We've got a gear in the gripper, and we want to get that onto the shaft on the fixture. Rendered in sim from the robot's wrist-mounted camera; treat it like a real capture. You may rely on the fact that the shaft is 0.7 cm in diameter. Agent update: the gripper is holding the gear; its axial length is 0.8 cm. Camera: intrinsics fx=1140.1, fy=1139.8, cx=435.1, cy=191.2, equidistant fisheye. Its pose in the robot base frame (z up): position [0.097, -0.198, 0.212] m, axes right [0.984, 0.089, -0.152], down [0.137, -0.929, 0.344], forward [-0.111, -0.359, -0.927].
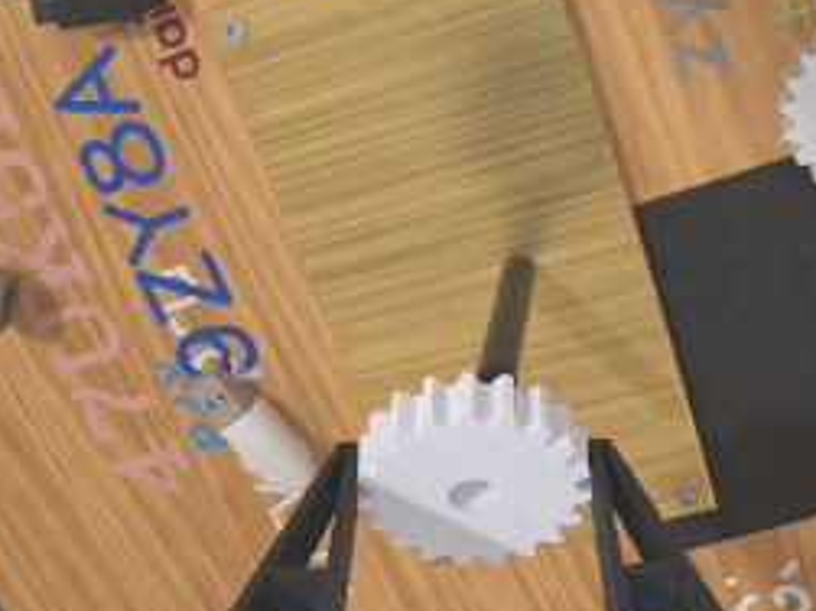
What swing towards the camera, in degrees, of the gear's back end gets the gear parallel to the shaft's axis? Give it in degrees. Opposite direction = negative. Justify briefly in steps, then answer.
Leading end at (473, 454)
10 mm back along its center line: (474, 506)
If it were straight, that would be at (464, 492)
The difference has a component of 12.4 px away from the camera
At about 5.71 px/mm, that's 12.4 / 5.71 = 2.2 mm
Its back end leans asin(2.2 / 10) = 13° that way, so its leading end points towards the camera
So: 13

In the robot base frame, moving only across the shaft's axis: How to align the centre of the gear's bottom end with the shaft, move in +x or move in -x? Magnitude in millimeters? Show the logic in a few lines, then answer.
Move right ≈ 0.9 mm, along [1.00, -0.07, 0.00]
Move away from the camera ≈ 0.5 mm, along [-0.07, -1.00, 0.00]
x: 0.9 × 1.0 + 0.5 × -0.07 = 0.9 mm
So: +x, 0.9 mm

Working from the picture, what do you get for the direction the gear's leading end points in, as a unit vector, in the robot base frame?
[-0.15, 0.23, -0.96]

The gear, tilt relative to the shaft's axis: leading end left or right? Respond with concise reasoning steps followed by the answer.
Leading end at (473, 454)
10 mm back along its center line: (474, 506)
If it were straight, that would be at (464, 492)
The difference has a component of 12.0 px right
At about 7.16 px/mm, that's 12.0 / 7.16 = 1.7 mm
Its back end leans asin(1.7 / 10) = 10° that way, so its leading end points left
So: left

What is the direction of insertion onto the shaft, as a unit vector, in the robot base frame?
[0.00, 0.00, -1.00]

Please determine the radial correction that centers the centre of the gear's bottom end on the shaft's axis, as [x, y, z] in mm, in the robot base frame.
[0.8, -0.6, 0.0]

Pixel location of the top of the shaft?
(494, 384)

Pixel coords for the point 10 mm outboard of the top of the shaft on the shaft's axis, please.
(488, 415)

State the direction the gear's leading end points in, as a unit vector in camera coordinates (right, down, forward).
[0.02, -0.56, 0.83]

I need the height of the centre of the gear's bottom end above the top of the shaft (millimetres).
22.0 mm

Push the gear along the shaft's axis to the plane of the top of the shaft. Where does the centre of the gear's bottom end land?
(490, 380)

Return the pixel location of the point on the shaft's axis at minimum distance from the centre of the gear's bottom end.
(478, 458)

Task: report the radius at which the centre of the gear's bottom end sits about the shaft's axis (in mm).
1.0 mm
